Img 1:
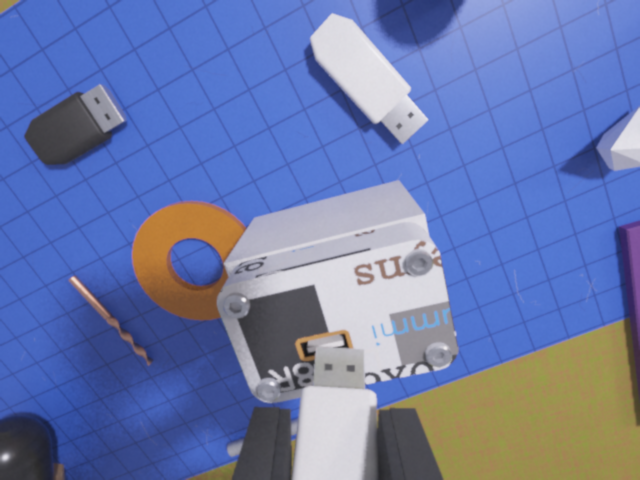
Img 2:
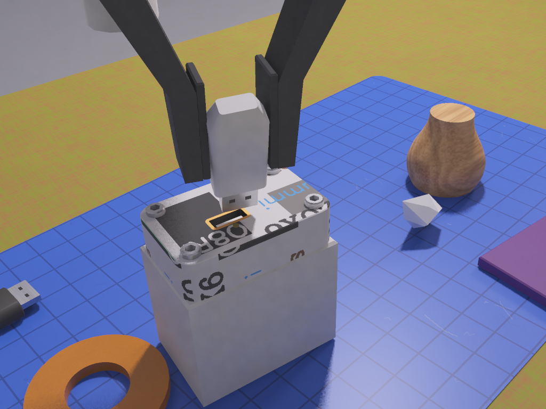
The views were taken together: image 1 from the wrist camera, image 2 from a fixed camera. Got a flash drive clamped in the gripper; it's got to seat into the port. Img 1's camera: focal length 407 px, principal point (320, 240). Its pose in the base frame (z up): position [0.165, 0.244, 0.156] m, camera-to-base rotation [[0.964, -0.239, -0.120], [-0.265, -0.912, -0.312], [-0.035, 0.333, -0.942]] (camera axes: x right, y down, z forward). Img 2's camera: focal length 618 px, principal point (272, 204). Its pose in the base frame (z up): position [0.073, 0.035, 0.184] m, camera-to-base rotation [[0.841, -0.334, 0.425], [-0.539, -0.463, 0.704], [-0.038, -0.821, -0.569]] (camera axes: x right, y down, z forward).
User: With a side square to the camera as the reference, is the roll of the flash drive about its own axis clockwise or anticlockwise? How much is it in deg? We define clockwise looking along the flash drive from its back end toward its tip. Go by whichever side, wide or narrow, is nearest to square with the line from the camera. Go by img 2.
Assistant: Anticlockwise, 14°

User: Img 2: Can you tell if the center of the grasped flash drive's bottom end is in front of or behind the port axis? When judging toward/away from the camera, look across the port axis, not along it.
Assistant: Behind

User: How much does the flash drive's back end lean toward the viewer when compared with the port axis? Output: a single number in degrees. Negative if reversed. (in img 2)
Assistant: 22

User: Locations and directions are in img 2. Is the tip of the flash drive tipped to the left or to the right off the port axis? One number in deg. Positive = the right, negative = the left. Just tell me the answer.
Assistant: -2

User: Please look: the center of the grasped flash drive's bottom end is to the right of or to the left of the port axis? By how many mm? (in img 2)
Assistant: Right, 3.8 mm

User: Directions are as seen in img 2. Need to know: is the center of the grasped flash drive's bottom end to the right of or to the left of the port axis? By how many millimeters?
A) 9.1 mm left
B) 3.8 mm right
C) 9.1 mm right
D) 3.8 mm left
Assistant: B

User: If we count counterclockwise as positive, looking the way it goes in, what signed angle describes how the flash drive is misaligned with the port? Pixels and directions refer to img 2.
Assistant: -16°
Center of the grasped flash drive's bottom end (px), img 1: (340, 352)
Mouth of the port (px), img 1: (324, 345)
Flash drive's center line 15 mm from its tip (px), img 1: (337, 410)
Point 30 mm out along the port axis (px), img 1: (320, 434)
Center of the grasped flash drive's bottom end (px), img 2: (238, 203)
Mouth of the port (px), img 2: (228, 218)
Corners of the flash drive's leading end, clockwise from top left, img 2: (219, 202), (254, 194), (257, 205), (222, 213)
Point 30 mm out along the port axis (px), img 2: (220, 138)
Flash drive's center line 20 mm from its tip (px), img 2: (237, 166)
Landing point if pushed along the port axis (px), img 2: (239, 214)
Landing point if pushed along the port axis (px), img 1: (340, 342)

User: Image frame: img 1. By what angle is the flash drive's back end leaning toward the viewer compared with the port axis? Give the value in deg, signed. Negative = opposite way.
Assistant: -22

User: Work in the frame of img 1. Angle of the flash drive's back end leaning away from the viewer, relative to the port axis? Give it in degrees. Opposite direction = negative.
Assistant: 22

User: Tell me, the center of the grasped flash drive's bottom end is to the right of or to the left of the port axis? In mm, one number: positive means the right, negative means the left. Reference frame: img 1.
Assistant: 4.1

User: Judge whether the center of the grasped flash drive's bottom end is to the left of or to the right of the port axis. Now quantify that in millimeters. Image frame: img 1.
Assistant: Right, 4.1 mm
